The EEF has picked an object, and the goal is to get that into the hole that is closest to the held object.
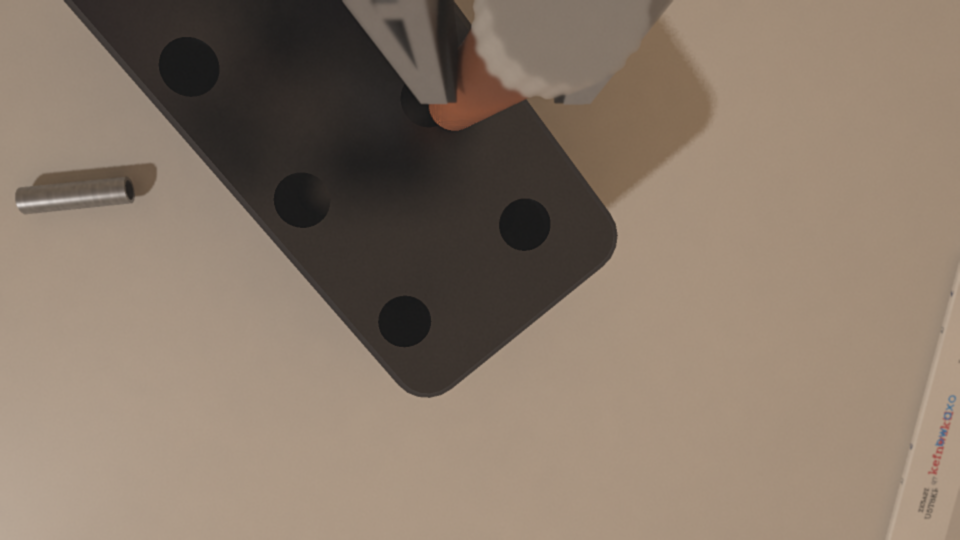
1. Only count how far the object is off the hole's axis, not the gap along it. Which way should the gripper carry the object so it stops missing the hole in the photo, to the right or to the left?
It should carry it to the left.

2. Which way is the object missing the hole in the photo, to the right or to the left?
It's missing it to the right.

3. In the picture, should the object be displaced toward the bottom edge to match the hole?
No

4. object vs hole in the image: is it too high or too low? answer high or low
low

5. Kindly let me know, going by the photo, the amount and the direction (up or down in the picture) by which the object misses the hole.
Down, 1.6 mm
